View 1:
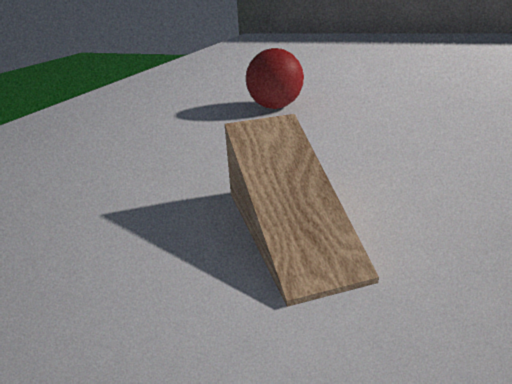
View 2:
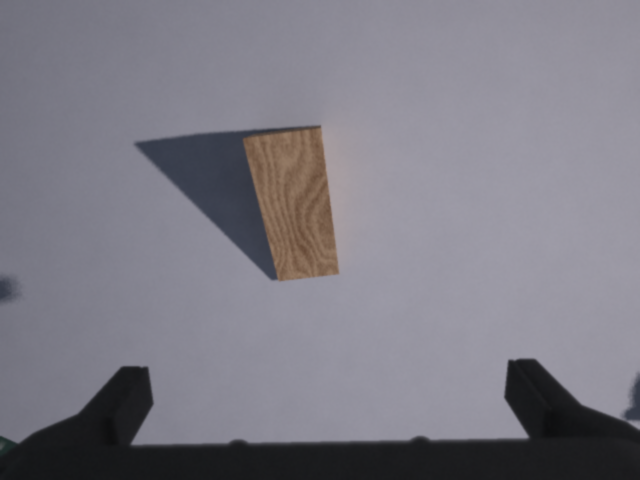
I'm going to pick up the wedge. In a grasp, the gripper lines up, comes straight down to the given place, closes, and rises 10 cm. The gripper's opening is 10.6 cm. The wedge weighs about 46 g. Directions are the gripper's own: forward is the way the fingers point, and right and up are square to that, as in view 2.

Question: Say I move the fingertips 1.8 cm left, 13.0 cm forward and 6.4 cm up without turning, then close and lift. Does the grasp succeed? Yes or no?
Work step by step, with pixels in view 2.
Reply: Open fingertips: (190, 140) and (387, 136)
Their height above the table: 1.5 cm
Way in: clear.
The fingers overlap it by 2.7 cm from their tips.
Width at the pads: 3.8 cm
Once gripped, the pads press on it head-on.
Weight: about 46 g
Center of mass: (294, 188), 2.9 cm horizontally from the middle of where it's gripped
The pads can hold that.
Answer: Yes

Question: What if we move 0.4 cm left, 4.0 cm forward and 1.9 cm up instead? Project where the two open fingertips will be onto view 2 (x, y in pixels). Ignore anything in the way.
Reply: (174, 278) and (457, 272)

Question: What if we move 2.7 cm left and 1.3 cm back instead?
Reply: (34, 415) and (424, 408)

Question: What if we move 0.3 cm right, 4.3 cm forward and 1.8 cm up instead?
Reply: (195, 276) and (473, 271)

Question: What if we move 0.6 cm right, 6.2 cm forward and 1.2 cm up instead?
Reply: (214, 273) and (464, 268)

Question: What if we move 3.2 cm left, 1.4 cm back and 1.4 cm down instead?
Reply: (28, 459) and (405, 453)
